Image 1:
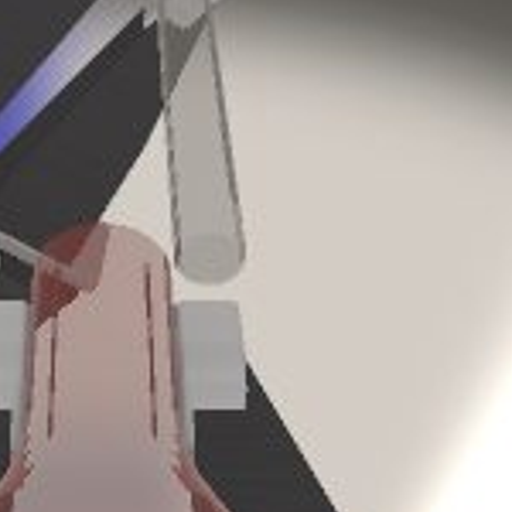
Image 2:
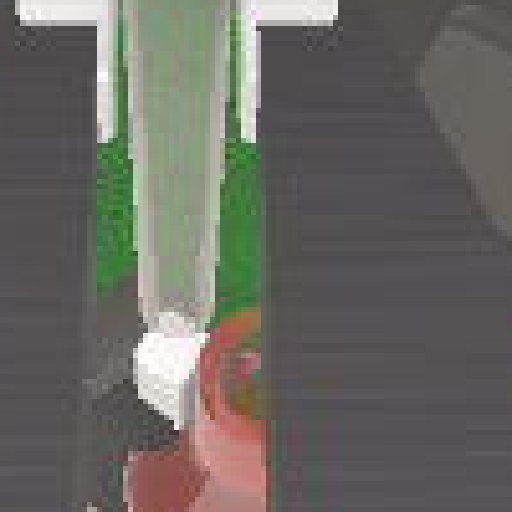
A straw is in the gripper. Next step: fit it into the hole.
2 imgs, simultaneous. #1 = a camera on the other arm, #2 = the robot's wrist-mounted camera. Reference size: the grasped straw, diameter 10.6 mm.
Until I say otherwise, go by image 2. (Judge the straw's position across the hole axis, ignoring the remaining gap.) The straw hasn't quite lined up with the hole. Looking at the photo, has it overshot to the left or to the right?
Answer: It has overshot to the left.

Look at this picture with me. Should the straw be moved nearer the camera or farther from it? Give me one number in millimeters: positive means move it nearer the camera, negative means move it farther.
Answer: +8.4 mm
